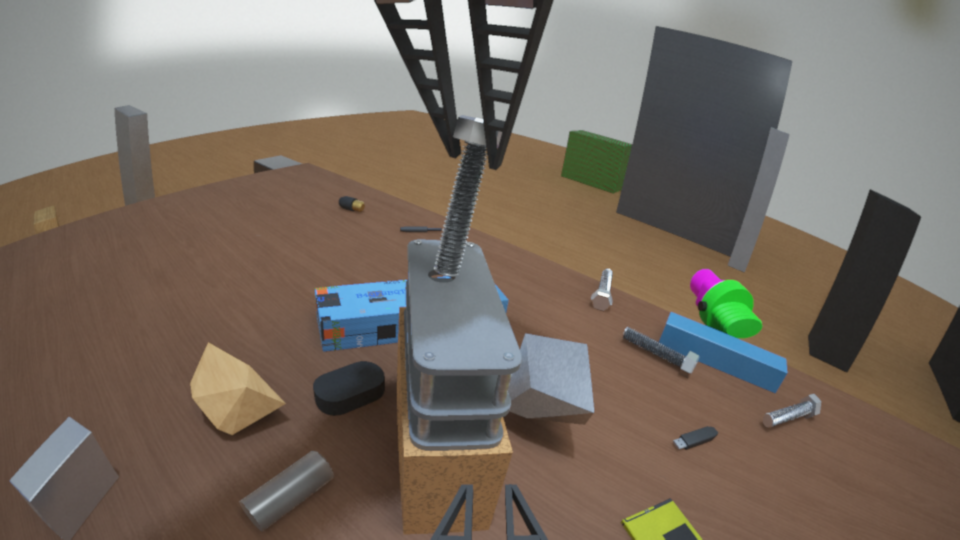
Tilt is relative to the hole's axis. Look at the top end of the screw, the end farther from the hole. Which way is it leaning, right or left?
Right
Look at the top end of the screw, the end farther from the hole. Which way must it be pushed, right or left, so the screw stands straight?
Left
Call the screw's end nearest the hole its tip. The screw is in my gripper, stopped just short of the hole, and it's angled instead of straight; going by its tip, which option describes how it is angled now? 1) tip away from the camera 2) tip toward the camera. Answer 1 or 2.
2
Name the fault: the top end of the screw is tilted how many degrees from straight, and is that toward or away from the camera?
8 degrees away from the camera
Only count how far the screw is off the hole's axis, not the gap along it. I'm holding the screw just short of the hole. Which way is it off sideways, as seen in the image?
Right.
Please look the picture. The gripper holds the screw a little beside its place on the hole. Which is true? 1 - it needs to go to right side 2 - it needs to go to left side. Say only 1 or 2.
2
